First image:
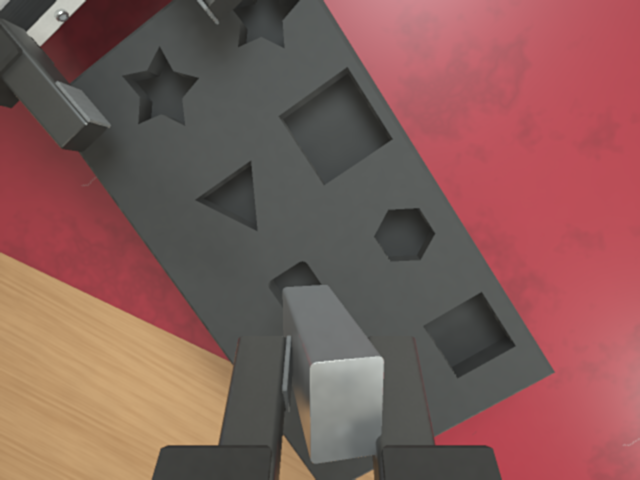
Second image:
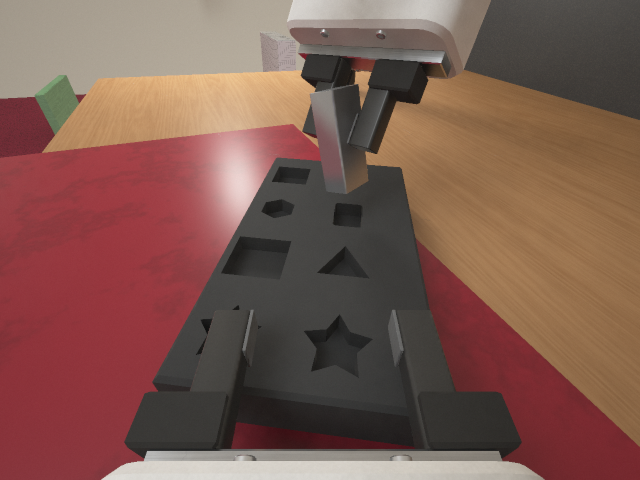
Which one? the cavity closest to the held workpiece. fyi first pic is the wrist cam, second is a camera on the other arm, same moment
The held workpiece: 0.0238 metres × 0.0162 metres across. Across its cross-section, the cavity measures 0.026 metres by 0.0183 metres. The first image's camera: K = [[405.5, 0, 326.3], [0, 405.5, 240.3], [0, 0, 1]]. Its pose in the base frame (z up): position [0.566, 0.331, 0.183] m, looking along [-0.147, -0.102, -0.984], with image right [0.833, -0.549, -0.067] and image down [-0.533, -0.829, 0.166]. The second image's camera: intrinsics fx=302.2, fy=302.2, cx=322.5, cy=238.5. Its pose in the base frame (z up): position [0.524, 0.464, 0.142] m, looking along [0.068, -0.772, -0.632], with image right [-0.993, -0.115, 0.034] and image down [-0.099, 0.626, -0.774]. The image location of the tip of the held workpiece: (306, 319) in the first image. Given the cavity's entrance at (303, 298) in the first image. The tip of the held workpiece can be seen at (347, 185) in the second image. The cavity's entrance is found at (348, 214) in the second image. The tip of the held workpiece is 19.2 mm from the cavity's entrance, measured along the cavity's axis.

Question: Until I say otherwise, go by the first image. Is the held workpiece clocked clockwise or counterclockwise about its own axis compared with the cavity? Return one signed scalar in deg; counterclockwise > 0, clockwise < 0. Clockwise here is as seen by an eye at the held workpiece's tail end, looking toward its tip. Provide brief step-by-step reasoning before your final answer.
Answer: Across its tip, its midline runs from (283, 320) to (329, 317)
Matched to the cavity, that would run from (287, 332) to (325, 305)
So it's rolled about 34° clockwise
Answer: -34

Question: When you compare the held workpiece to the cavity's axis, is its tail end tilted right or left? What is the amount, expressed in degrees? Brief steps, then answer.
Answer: Tip at (306, 319)
50 mm back along its center line: (341, 399)
If it were straight, that would be at (280, 398)
The difference has a component of 58.4 px right
At about 4.42 px/mm, that's 58.4 / 4.42 = 13.2 mm
Its tail end leans asin(13.2 / 50) = 15° that way, so its tip points left
Answer: 15 degrees right

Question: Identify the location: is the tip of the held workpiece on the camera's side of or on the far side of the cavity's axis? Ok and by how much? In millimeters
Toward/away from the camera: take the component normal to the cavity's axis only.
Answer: 0.0 mm

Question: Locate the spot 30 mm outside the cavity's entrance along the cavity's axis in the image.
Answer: (291, 327)

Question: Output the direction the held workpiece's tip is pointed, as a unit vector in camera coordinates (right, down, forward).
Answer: [-0.21, -0.18, 0.96]

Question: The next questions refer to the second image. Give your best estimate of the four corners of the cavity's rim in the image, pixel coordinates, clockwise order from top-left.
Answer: (335, 202), (362, 205), (362, 227), (332, 225)

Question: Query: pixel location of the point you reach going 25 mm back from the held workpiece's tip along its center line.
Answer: (341, 144)

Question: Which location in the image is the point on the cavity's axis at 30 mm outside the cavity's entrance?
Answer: (352, 172)

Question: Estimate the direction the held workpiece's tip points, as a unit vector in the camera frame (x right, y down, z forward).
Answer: [0.17, 0.87, 0.47]

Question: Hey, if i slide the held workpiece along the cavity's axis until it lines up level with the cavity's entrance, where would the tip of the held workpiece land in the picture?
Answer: (345, 211)

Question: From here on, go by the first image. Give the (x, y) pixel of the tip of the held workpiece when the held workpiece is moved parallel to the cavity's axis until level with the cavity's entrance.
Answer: (312, 301)

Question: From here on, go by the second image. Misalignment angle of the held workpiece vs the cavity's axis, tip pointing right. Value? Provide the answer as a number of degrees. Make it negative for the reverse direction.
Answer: 13

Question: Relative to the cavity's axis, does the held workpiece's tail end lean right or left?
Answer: left

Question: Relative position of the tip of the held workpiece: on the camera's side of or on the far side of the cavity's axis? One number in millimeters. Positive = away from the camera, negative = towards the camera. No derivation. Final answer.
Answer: 2.9
